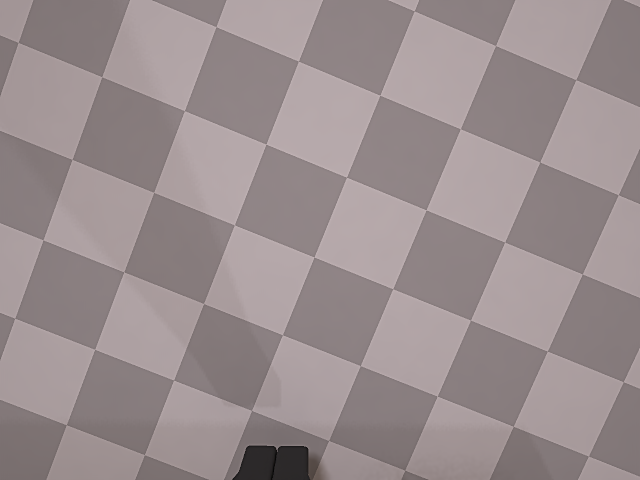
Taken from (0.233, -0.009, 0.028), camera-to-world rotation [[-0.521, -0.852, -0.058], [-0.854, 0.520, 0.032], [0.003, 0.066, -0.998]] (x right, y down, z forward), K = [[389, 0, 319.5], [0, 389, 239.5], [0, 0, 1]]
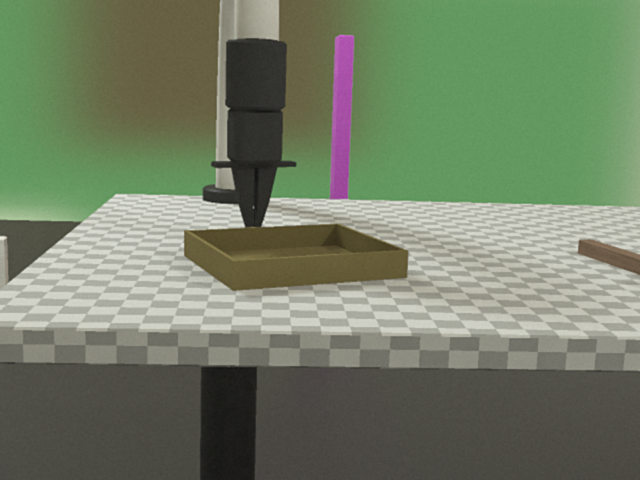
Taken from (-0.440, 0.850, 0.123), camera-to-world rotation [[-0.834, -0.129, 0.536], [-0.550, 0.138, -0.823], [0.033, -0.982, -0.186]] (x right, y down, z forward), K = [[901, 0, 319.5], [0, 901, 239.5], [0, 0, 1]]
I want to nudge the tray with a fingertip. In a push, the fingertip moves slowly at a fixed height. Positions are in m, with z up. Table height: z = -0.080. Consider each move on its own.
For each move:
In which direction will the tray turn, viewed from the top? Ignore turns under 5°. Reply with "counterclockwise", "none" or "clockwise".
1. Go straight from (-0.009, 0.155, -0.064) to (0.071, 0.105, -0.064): none
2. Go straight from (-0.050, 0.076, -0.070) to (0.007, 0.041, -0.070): counterclockwise
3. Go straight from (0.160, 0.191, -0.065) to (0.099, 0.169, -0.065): counterclockwise
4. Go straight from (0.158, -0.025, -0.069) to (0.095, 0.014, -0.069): clockwise
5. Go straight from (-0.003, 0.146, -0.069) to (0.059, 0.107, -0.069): none
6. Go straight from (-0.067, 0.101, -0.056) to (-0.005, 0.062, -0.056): counterclockwise
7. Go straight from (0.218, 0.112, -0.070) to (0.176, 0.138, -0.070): counterclockwise
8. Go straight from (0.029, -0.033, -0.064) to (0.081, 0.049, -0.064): counterclockwise
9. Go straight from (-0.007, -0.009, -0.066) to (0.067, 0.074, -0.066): none
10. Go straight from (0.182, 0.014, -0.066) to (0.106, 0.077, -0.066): none
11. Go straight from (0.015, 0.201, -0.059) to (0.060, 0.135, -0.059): none
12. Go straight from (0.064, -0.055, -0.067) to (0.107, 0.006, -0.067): counterclockwise
